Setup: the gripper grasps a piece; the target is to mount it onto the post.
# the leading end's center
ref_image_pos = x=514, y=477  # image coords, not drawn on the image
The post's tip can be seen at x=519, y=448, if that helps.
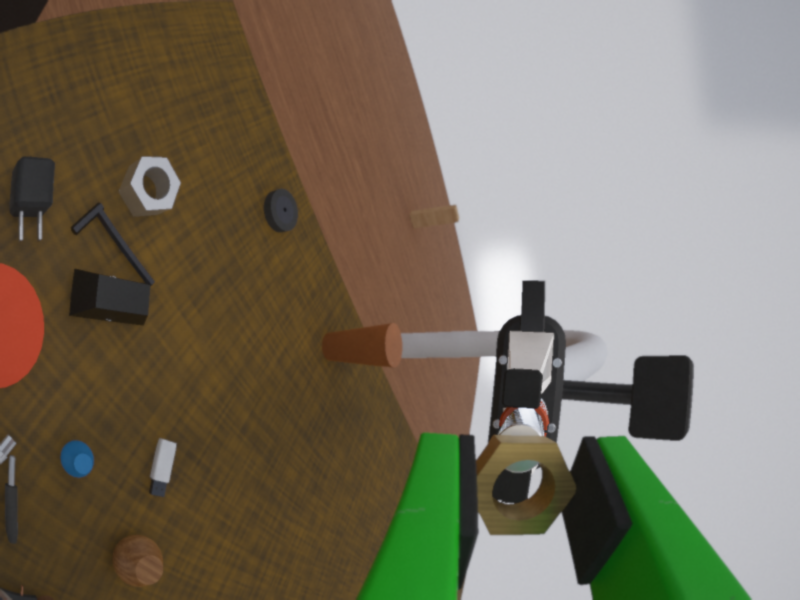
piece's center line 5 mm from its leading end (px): x=519, y=485
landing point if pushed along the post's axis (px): x=514, y=473
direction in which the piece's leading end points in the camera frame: [0.10, 0.21, 0.97]
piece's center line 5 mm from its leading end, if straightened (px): x=512, y=486

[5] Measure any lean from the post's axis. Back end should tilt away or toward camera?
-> away

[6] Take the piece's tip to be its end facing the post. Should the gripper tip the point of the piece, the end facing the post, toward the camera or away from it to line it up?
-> Toward the camera
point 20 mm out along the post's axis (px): x=512, y=481

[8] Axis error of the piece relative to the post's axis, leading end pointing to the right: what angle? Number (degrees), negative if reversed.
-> -14

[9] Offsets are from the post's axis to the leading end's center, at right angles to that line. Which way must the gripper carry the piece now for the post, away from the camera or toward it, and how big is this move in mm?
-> Toward the camera, 5 mm.

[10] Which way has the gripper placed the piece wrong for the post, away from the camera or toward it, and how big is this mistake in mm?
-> Away from the camera, 5 mm.
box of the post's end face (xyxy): [494, 423, 545, 472]
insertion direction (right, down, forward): [0.35, 0.17, 0.92]
